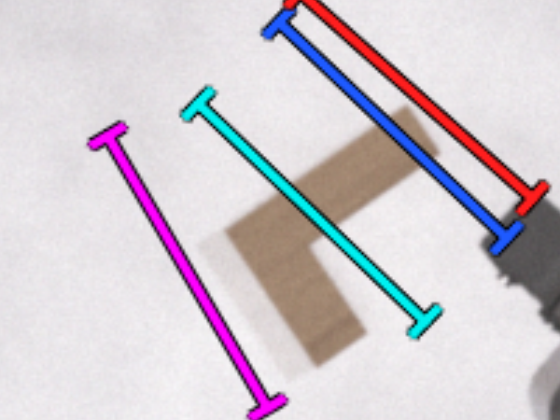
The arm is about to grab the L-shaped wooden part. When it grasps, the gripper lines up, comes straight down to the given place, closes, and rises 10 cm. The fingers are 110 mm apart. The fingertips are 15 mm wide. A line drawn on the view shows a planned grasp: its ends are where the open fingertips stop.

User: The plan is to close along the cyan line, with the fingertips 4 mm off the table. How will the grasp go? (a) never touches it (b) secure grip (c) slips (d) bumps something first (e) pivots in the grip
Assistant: b
